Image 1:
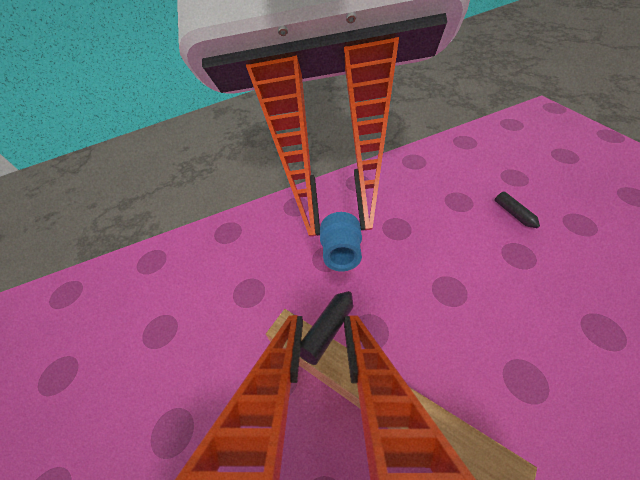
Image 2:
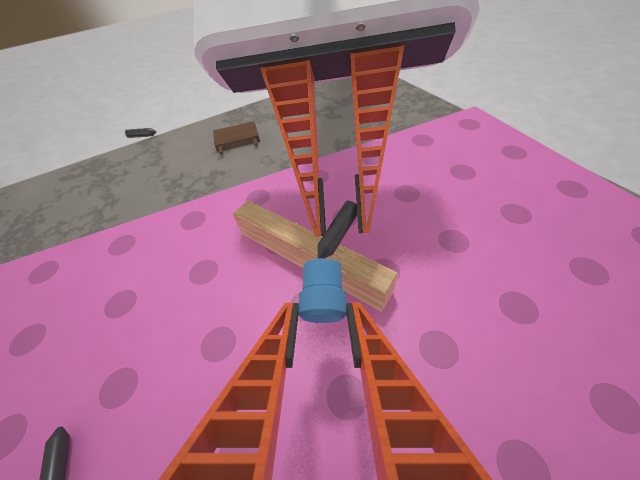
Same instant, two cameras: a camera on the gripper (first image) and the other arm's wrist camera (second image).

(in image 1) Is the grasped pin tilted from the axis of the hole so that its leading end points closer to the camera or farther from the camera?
farther
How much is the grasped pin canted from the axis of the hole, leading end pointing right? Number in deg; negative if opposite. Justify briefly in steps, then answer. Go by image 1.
Leading end at x=349, y=293
30 mm back along its center line: x=314, y=344
If it were straight, that would be at x=355, y=355
The difference has a component of 40.3 px left
At about 2.58 px/mm, that's 40.3 / 2.58 = 15.6 mm
Its tail end leans asin(15.6 / 30) = 31° that way, so its leading end points right
Answer: 31
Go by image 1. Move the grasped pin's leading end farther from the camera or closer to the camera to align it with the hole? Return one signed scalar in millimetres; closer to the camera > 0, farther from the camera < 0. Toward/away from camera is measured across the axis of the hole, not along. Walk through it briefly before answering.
Image 1: leading end at x=349, y=293, hole at x=342, y=258
Image 2: leading end at x=319, y=258, hole at x=322, y=266
Let g be the gap along the axis, d the offset away from image 1's camera, and s the offset to the right in image 1
s ≈ 1.9 mm
In image 1 it looks 16.3 mm out along the axis: 0.7 g + 0.71 d - 0.01 s = 16.3
In image 2 it looks 3.9 mm out along the axis: 0.93 g - 0.37 d - 0.01 s = 3.9
Solving: g = 9.6 mm, d = 13.5 mm
Answer: 13.5
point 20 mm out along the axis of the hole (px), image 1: x=345, y=292
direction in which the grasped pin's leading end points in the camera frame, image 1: [0.53, -0.55, 0.64]
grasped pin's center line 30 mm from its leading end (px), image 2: x=347, y=214
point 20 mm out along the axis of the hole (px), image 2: x=322, y=228
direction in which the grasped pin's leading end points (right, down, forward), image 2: [-0.52, 0.80, -0.31]
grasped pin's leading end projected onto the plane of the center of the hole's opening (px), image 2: x=319, y=276
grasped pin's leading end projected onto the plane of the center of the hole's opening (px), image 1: x=348, y=277
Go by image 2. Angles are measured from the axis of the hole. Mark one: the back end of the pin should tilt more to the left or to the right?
left
